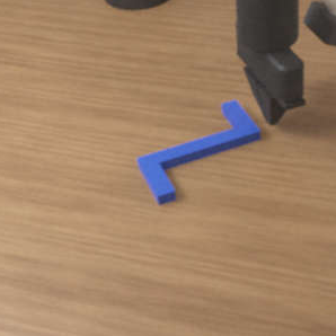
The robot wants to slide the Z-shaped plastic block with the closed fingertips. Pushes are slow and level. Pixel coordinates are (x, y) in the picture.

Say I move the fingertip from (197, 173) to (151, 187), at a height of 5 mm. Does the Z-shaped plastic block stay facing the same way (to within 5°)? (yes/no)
no
